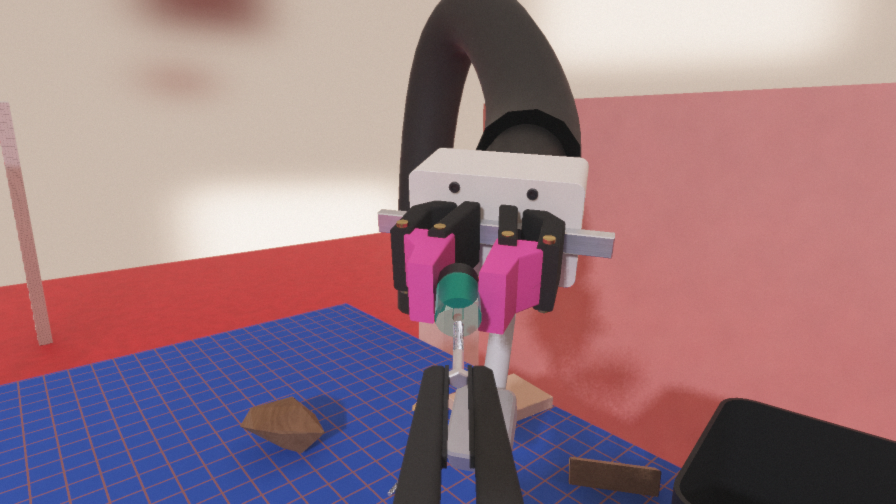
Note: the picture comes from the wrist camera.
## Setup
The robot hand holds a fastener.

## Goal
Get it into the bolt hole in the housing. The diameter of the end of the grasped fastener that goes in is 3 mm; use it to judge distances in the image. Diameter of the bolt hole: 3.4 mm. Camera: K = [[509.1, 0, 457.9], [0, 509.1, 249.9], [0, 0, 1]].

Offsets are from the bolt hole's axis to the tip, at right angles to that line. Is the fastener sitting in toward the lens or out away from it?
in
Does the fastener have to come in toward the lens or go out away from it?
out
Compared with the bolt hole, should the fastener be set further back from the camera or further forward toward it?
Further back
